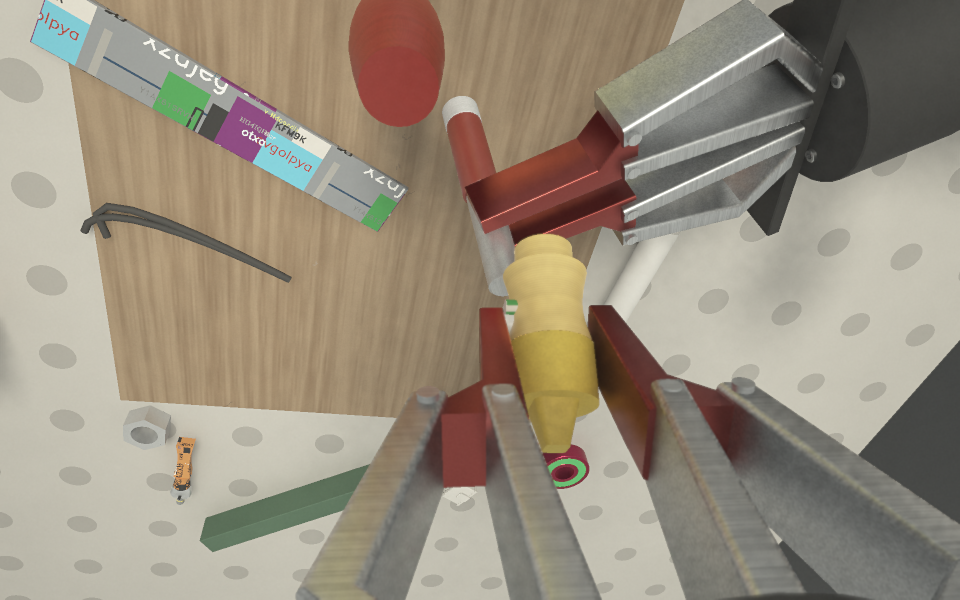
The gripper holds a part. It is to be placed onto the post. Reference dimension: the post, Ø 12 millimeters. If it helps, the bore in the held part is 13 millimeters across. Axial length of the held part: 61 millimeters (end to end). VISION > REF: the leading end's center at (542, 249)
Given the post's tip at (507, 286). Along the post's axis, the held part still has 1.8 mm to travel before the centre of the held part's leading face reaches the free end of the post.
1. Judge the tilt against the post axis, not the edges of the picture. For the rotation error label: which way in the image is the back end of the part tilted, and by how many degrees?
Left, 12°
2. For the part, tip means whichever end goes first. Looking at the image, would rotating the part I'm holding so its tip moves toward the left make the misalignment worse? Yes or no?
No
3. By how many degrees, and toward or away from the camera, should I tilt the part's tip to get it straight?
3 degrees, away from the camera.
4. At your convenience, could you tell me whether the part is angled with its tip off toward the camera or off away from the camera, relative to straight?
Toward
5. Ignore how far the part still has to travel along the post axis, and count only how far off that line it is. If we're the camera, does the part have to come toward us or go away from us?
away from us
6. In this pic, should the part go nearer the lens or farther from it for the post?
Farther
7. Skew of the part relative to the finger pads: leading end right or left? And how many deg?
2° right
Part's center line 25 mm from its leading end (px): (547, 324)
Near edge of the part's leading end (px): (538, 233)
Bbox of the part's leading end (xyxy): [514, 233, 571, 264]
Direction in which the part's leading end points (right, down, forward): [0.00, -0.88, 0.48]
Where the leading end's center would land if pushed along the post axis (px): (541, 245)
